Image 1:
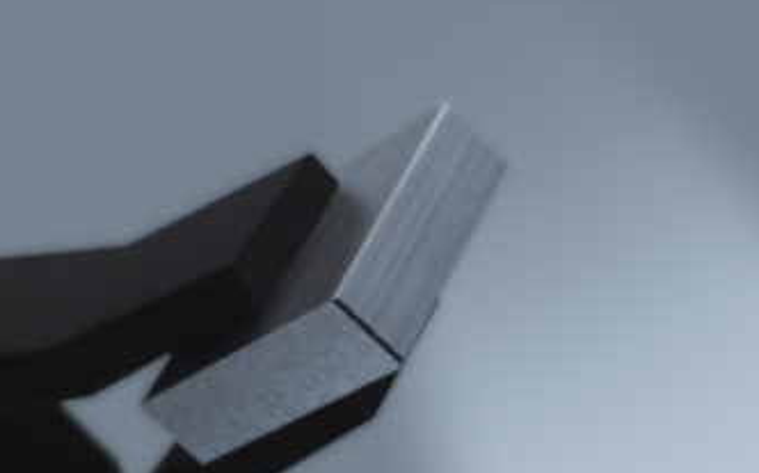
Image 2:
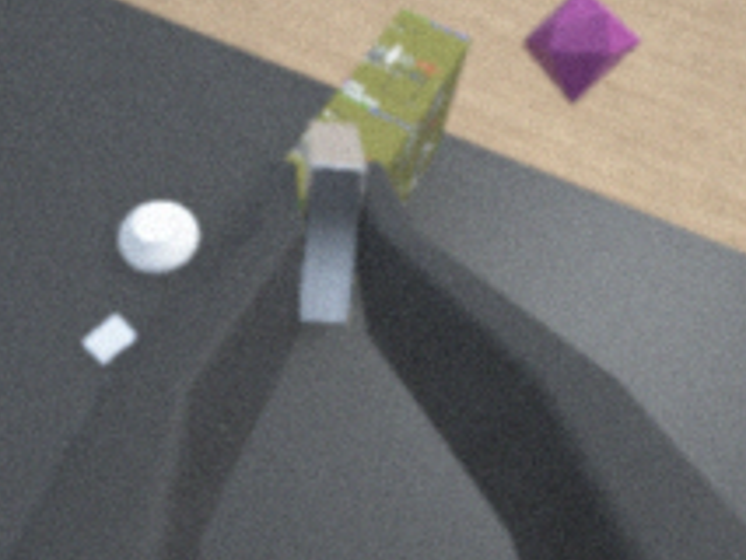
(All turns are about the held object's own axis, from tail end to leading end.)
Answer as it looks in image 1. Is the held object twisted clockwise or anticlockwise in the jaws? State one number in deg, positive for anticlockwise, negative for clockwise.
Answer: 4.2
